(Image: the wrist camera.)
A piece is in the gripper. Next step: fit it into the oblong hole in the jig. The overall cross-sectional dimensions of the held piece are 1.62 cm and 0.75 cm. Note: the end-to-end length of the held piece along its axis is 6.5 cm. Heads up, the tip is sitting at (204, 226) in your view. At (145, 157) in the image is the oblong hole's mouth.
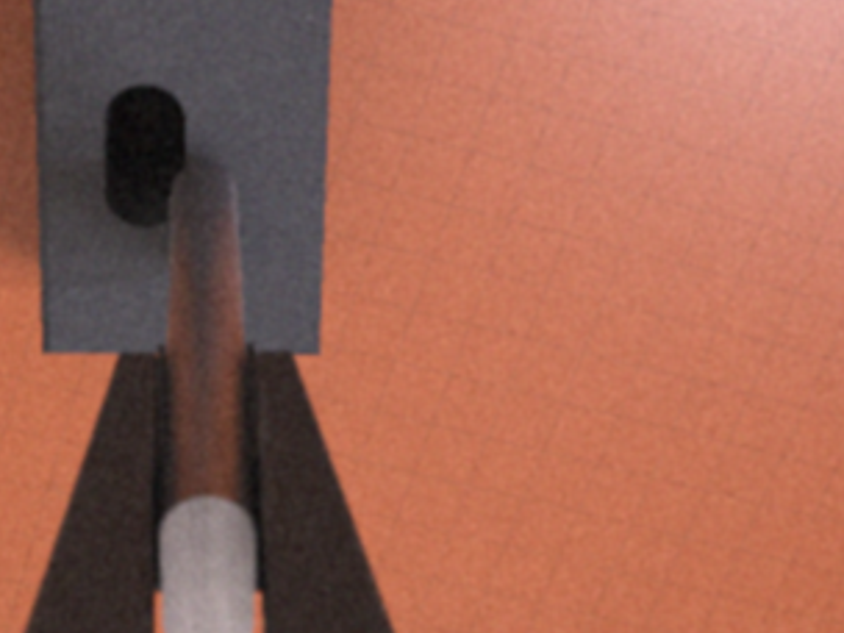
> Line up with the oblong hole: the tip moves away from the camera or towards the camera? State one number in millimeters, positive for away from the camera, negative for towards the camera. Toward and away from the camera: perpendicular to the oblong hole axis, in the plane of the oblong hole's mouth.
-6.9
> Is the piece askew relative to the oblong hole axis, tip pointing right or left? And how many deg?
0°
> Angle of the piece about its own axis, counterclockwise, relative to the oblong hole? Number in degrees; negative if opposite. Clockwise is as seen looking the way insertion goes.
1
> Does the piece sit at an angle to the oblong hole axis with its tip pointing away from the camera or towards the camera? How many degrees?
0°
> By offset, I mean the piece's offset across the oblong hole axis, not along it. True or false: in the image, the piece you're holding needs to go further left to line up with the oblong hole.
True
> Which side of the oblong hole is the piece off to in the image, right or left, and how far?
Right, 7.0 mm
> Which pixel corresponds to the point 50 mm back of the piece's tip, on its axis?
(206, 475)
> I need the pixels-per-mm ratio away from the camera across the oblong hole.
7.8
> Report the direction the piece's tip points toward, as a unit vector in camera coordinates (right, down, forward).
[0.00, -0.35, 0.94]
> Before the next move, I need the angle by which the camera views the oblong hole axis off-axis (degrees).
24°
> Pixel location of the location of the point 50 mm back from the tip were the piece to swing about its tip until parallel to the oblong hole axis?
(210, 474)
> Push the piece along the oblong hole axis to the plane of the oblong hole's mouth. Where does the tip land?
(204, 211)
